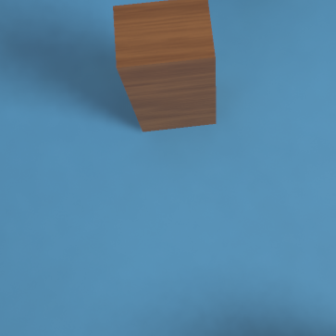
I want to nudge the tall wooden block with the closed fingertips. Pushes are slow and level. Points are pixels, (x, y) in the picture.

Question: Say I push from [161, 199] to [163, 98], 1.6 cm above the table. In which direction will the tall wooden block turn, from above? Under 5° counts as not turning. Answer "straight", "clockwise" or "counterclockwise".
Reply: clockwise
